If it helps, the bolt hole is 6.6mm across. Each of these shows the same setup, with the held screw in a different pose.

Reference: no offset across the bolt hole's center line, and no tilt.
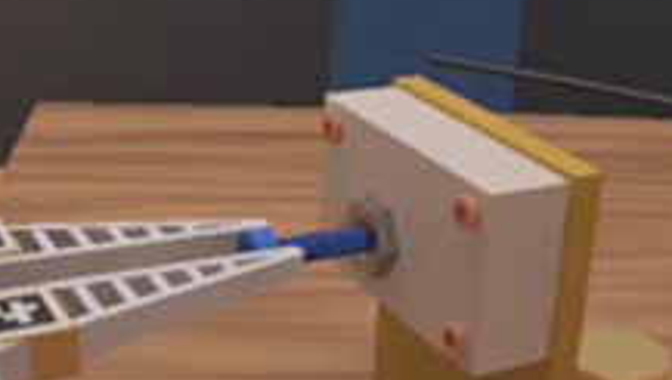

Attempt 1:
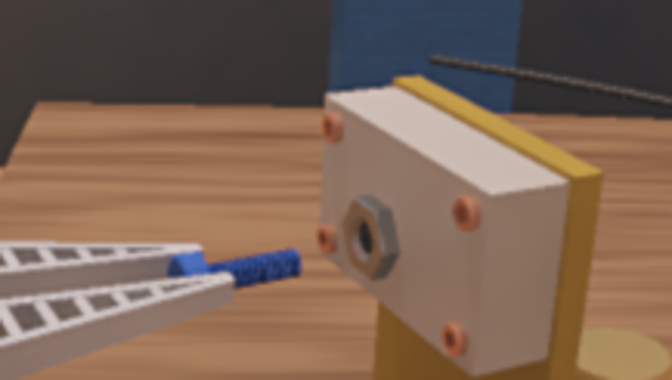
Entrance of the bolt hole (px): (361, 238)

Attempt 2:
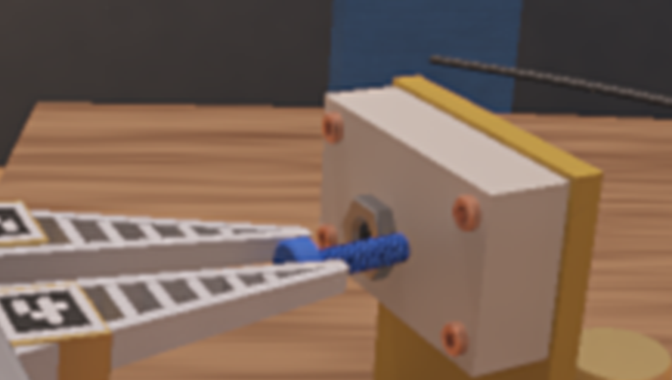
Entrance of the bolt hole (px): (361, 238)

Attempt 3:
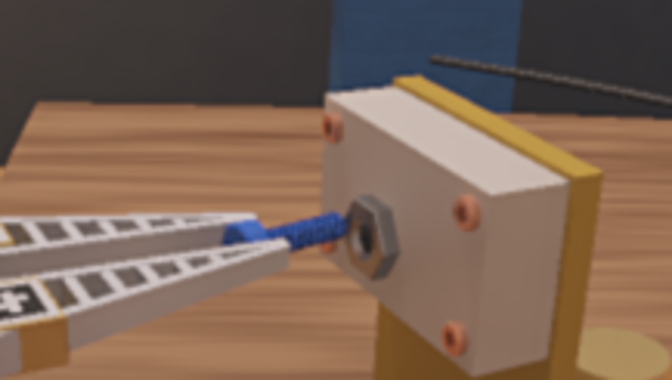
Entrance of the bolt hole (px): (361, 238)

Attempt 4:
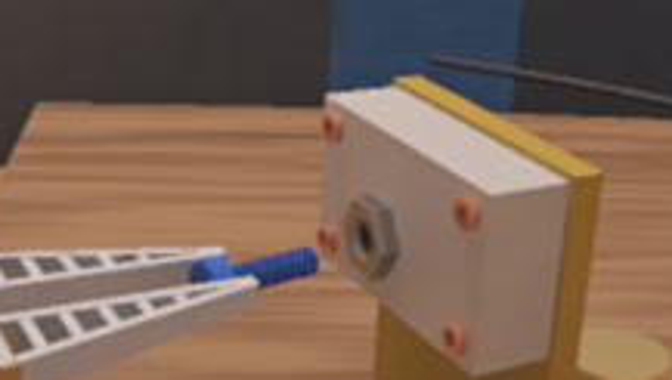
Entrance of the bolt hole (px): (361, 238)

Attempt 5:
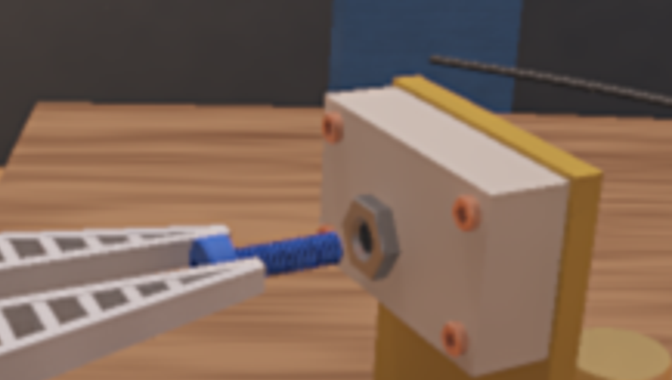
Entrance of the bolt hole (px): (361, 238)

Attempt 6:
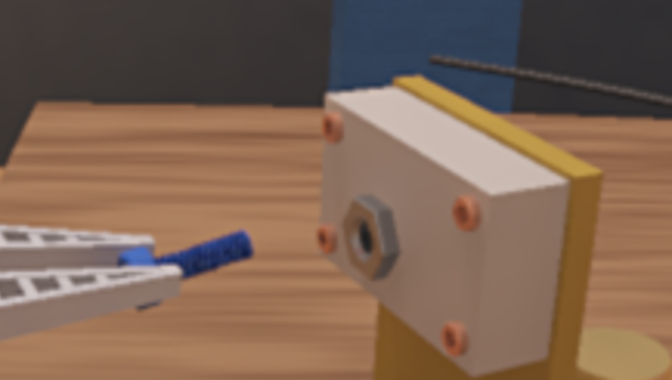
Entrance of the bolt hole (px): (361, 238)

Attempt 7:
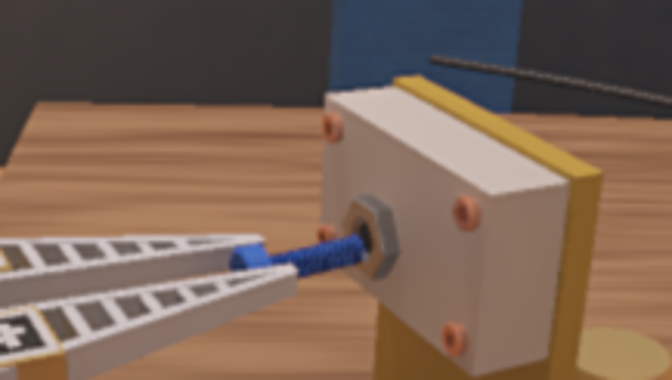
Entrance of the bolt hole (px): (361, 238)
